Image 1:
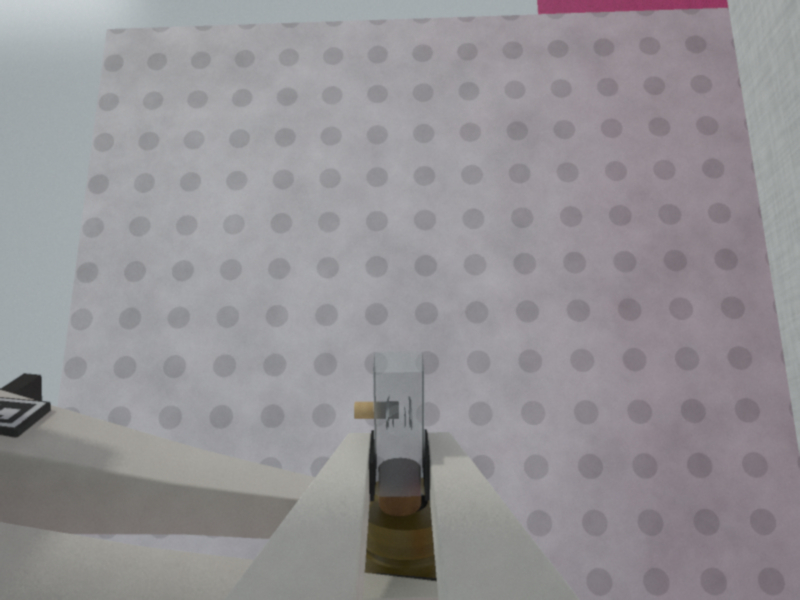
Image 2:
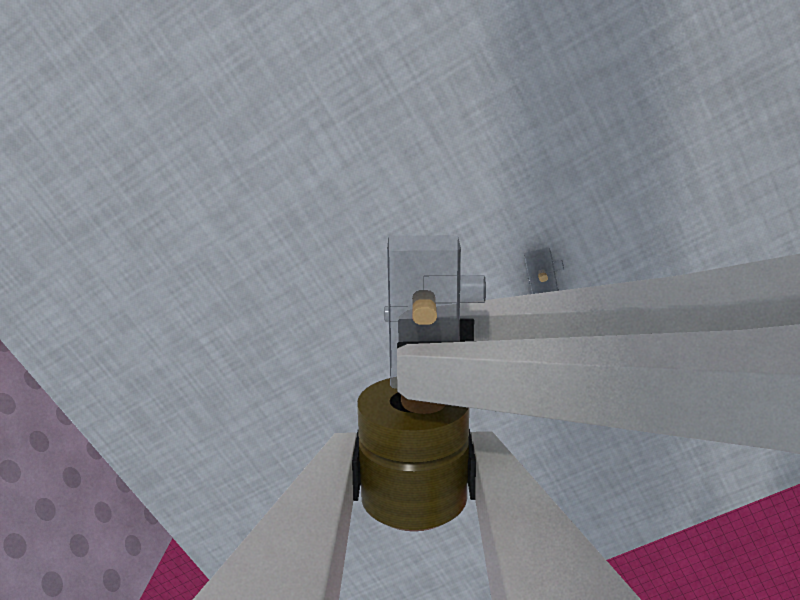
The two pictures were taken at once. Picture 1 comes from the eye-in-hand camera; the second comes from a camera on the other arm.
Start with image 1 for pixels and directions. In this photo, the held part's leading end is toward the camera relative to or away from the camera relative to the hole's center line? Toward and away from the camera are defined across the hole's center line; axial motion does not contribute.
Toward
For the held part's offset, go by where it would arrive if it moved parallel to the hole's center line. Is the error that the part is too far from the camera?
No
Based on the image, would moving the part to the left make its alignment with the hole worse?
Yes
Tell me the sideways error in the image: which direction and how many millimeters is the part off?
Left, 1.4 mm
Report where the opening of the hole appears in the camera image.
(406, 501)
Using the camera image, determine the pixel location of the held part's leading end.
(399, 505)
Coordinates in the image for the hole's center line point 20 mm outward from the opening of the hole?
(405, 414)
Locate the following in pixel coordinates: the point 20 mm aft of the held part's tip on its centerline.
(399, 417)
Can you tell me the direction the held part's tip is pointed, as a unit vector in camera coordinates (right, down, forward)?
[0.00, 0.97, 0.25]
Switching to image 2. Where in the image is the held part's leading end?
(424, 402)
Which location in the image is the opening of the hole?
(413, 400)
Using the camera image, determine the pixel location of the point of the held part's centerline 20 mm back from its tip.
(423, 306)
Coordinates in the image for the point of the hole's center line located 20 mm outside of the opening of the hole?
(412, 305)
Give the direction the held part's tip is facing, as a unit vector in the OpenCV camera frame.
[0.01, 0.93, 0.36]
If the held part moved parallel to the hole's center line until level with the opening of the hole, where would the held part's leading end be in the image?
(424, 404)
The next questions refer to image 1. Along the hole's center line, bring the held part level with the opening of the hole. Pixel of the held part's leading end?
(399, 506)
